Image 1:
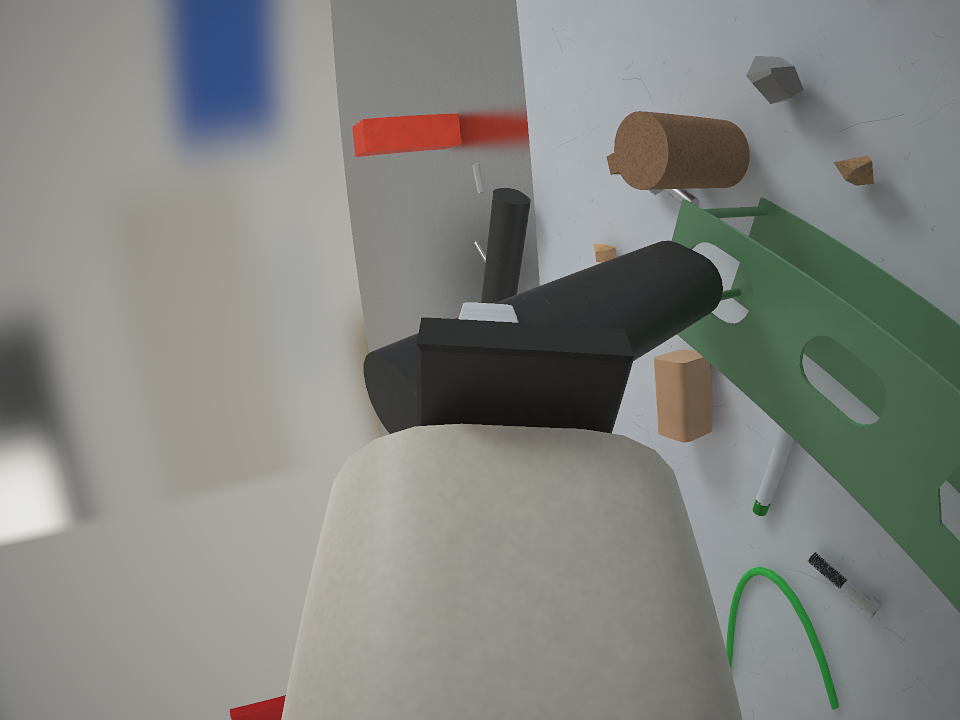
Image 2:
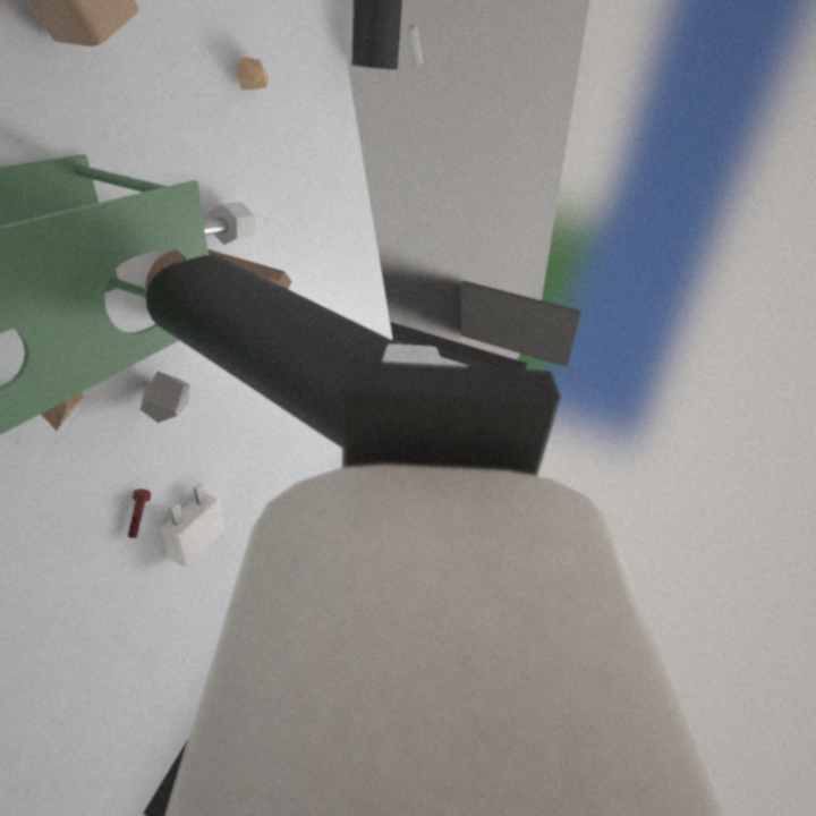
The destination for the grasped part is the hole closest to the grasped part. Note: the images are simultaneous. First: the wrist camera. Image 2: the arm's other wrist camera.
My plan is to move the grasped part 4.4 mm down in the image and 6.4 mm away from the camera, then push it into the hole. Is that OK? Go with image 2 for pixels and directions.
Not yet. That move goes the wrong way. Swing the grasped part's back end 8 degrees up in the image and 12 degrees away from the camera, pivoting on its tip. Shift the grasped part 4.4 mm down in the image and 6.4 mm toward the camera. Then guide it straight in.
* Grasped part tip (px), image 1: x=682, y=278
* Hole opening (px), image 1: x=715, y=282
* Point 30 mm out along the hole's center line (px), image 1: x=669, y=291
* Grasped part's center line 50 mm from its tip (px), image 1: x=614, y=310
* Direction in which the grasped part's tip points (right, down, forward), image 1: [0.76, -0.35, 0.54]
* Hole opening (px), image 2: x=152, y=290
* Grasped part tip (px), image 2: x=195, y=293
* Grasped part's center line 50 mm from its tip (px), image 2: x=274, y=338
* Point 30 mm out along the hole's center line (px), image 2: x=211, y=310
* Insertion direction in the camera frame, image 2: [-0.89, -0.32, 0.32]
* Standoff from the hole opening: 14.6 mm
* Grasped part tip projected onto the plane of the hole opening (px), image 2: x=168, y=284
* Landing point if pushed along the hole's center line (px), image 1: x=703, y=274
